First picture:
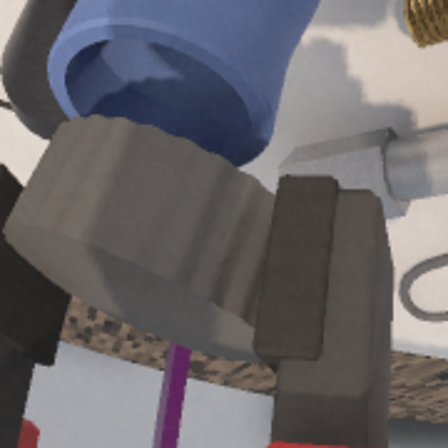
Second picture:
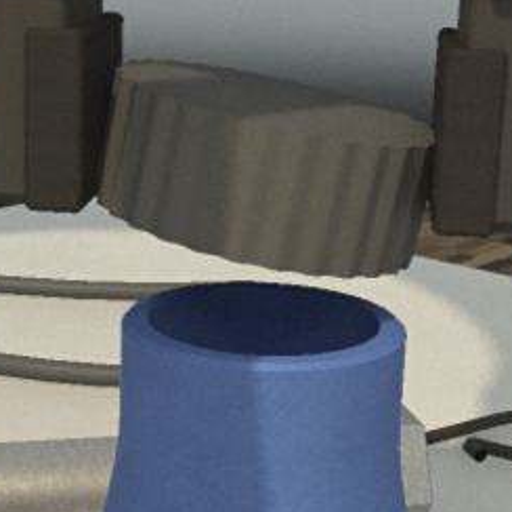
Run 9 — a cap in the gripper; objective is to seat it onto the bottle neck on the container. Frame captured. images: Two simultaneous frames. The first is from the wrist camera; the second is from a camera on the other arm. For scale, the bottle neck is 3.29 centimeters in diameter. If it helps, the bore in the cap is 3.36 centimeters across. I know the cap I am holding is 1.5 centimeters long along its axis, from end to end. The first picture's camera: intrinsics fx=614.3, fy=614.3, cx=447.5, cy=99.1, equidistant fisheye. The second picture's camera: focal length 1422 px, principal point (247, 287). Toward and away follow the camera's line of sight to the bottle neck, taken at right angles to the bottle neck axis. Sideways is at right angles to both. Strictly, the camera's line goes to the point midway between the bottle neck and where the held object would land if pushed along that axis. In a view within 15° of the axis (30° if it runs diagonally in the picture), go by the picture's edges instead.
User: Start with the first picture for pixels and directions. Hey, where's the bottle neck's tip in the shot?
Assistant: (155, 110)
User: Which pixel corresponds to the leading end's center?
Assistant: (178, 204)
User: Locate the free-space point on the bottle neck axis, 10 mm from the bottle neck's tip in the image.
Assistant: (134, 173)
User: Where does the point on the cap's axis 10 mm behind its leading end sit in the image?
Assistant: (150, 269)
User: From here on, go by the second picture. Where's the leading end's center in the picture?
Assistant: (253, 223)
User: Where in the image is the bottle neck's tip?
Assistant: (264, 318)
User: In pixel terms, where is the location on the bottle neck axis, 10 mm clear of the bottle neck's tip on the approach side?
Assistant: (267, 234)
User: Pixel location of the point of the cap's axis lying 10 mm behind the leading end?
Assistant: (271, 142)
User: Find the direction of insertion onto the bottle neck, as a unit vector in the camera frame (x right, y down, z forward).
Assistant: [-0.04, 0.96, 0.27]
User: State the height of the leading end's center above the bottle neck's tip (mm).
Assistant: 9.0
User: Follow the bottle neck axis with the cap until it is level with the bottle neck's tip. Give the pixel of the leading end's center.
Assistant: (250, 295)
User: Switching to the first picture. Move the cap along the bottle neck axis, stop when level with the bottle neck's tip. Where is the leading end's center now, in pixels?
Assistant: (193, 150)
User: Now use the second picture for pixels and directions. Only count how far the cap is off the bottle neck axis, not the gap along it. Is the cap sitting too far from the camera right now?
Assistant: Yes
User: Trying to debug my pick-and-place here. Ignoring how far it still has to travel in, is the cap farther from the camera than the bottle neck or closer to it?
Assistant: Farther
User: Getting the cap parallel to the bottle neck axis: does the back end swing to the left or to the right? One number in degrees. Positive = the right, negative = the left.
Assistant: -10
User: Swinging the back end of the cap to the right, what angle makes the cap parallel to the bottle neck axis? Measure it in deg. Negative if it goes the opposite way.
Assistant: -10
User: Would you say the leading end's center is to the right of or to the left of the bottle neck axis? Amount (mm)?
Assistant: 1.7 mm left
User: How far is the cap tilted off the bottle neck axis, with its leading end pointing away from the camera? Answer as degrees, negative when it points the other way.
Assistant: 0
